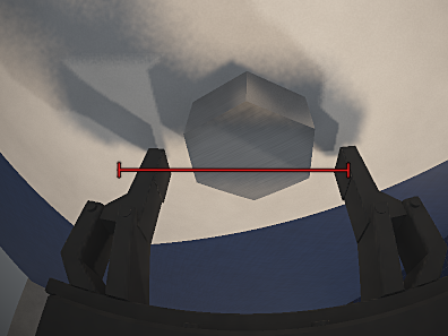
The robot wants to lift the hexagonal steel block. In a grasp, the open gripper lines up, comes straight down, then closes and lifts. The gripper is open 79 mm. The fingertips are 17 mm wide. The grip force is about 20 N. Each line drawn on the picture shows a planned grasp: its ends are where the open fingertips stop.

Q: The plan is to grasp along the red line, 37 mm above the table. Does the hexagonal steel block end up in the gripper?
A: No.
